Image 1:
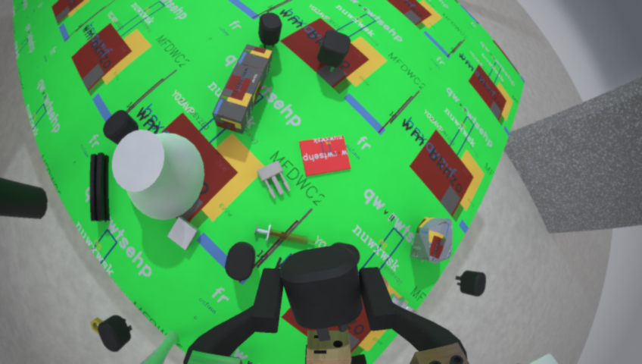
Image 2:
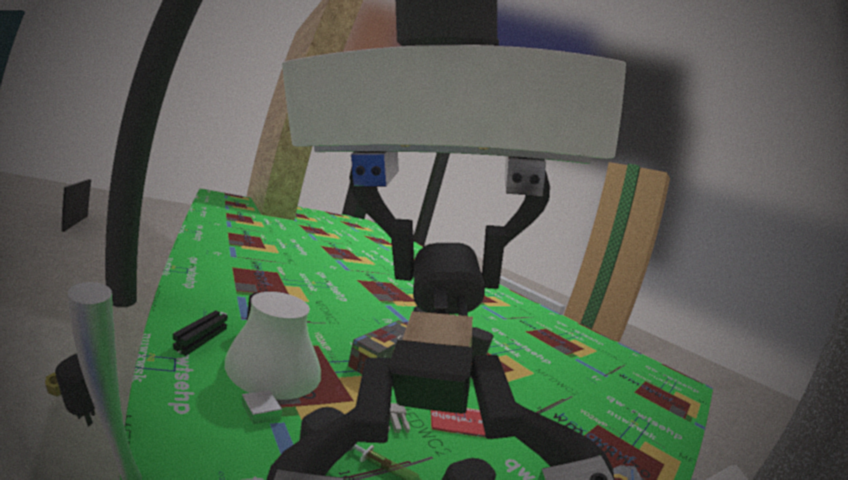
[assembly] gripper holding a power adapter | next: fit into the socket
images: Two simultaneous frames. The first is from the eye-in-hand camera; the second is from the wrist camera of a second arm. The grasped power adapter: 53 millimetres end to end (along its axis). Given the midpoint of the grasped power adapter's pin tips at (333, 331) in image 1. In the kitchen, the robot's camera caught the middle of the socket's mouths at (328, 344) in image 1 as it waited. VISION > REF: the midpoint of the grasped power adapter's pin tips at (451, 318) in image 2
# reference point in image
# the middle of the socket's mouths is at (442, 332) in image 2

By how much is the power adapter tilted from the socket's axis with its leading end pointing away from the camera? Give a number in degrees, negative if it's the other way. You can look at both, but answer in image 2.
-4

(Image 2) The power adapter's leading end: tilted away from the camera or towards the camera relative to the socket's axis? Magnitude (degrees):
towards, 4°

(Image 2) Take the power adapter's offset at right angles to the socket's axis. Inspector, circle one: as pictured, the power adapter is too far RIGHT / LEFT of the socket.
Right

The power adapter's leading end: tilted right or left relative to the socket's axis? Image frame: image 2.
right

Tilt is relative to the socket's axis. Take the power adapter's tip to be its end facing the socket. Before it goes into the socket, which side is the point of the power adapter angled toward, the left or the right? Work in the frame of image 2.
It's angled toward the right.

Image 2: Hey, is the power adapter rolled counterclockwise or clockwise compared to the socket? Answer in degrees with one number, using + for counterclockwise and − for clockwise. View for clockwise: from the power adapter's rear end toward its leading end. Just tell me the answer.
2

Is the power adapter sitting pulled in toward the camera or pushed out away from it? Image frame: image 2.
Pushed out away from the camera, 1.1 mm.
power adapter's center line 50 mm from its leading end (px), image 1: (317, 264)
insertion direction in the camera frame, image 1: [-0.02, 0.96, 0.28]
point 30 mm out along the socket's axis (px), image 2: (451, 291)
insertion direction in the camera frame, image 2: [-0.19, 0.51, -0.84]
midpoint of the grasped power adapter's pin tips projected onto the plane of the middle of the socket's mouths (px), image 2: (448, 335)
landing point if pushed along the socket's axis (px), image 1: (332, 342)
